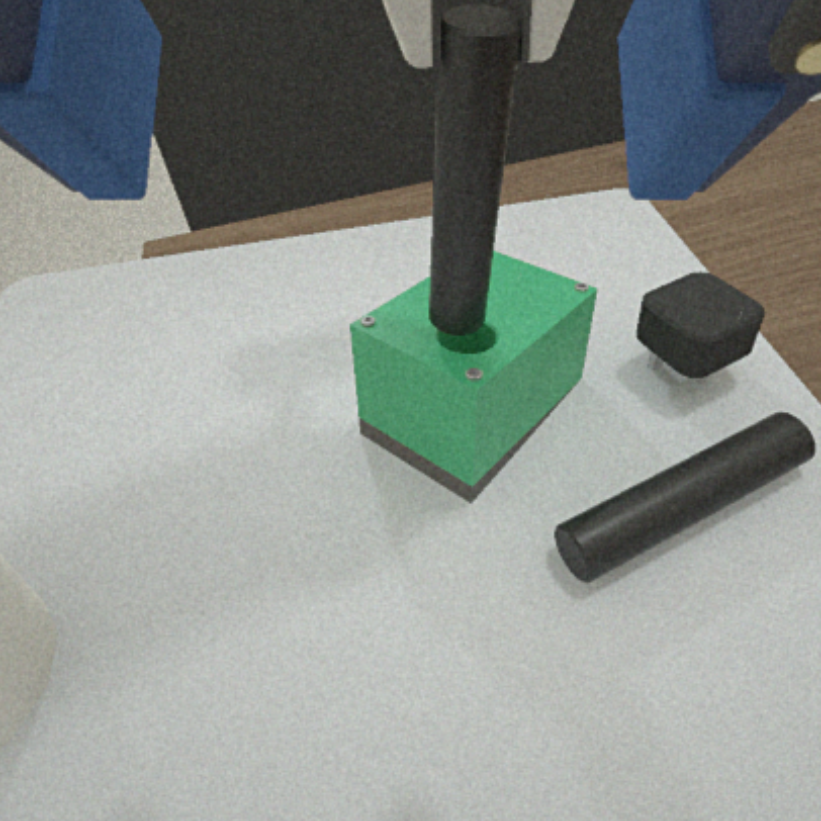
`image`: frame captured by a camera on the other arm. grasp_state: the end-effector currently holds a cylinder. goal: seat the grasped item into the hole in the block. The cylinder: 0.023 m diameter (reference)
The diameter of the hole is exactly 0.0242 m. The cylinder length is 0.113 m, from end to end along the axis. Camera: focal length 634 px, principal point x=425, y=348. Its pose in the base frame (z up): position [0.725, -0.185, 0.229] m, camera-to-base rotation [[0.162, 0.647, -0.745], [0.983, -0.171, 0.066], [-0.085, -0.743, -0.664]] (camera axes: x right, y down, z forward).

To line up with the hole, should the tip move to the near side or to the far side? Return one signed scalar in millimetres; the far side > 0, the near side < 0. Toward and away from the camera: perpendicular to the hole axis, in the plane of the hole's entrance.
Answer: -1.0
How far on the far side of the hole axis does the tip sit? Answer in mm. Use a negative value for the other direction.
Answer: +1.0
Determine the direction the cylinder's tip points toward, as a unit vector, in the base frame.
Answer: [-0.08, -0.10, -0.99]
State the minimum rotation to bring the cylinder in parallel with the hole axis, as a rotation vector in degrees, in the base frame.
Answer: [0, -9, 1]
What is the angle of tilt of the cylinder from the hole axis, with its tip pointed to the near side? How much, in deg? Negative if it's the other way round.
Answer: -9
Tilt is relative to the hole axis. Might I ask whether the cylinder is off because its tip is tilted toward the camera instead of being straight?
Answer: No
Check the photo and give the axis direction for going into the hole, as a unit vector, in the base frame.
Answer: [0.08, -0.09, -0.99]
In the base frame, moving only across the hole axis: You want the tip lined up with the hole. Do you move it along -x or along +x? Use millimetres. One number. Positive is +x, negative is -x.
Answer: +1.9
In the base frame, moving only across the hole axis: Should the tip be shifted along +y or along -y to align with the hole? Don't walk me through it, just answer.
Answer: +y
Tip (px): x=456, y=317
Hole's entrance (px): x=467, y=334
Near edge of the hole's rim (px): x=467, y=352
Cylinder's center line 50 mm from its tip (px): x=465, y=211
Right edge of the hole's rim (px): x=497, y=335
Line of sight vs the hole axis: 55 deg
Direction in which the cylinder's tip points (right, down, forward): [-0.02, 0.70, 0.71]
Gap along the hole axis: 7.6 mm
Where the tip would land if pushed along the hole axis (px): x=456, y=333
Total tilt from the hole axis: 9 deg
